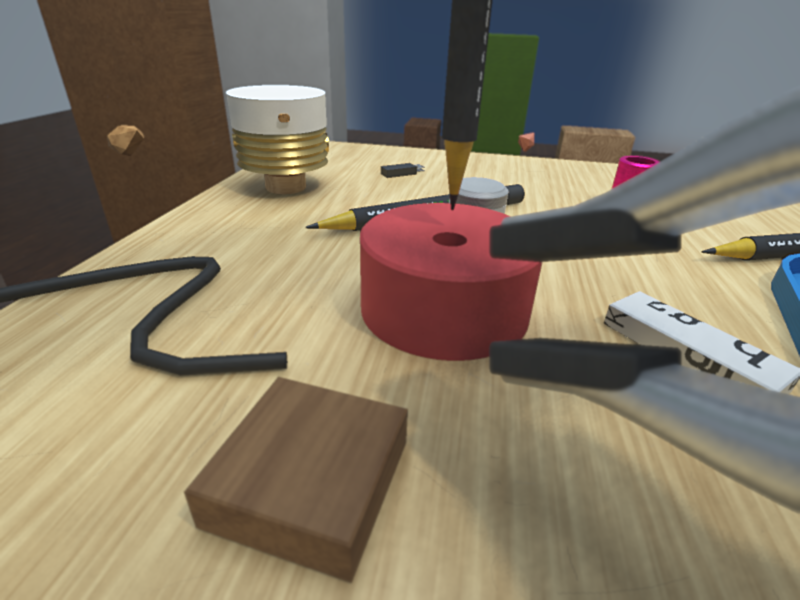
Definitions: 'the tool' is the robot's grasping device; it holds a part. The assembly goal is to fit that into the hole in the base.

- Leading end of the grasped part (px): (452, 209)
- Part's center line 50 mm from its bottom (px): (466, 61)
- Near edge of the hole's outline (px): (449, 246)
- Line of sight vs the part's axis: 69.7 deg
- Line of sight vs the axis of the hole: 66.1 deg
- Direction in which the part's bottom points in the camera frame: [-0.03, 0.85, 0.52]
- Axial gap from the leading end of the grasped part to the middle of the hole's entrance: 7.1 mm
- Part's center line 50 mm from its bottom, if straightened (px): (466, 61)
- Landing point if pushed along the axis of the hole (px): (450, 227)
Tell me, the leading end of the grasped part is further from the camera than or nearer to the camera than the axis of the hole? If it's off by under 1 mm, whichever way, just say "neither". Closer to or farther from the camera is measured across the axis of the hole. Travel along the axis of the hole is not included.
Further
